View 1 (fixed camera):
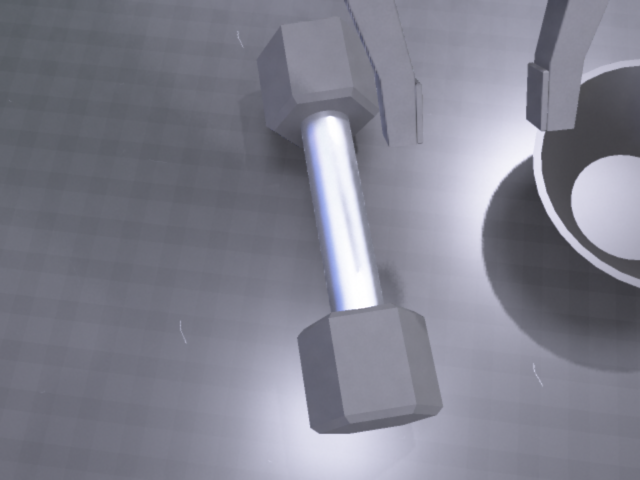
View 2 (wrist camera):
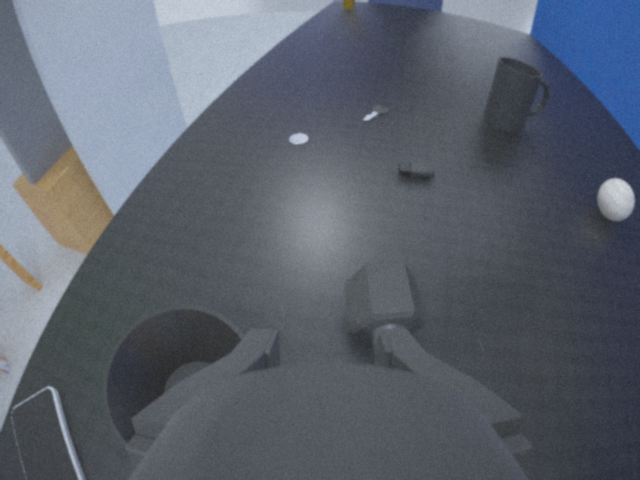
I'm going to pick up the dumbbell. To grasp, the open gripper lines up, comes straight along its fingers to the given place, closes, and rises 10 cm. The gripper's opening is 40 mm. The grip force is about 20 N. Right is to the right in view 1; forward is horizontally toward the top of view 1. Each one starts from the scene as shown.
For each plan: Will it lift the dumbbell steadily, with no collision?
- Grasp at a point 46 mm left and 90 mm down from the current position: Yes
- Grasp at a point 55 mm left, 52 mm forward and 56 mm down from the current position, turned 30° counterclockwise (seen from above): No
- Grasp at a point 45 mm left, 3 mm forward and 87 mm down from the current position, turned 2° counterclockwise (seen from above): Yes
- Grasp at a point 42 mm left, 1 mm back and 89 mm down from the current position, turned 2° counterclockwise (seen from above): Yes
